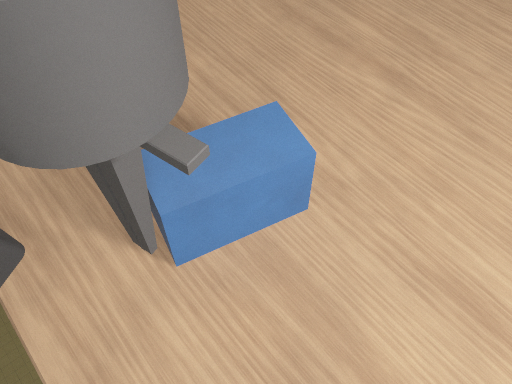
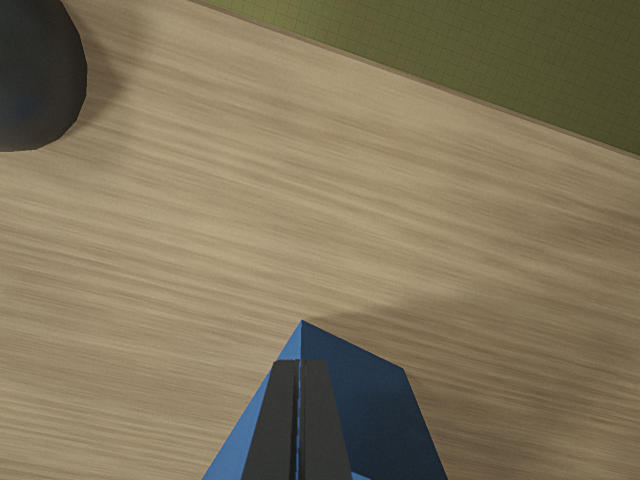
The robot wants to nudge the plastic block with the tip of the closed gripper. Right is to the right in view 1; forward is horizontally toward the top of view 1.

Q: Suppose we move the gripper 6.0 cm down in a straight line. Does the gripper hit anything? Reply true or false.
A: true
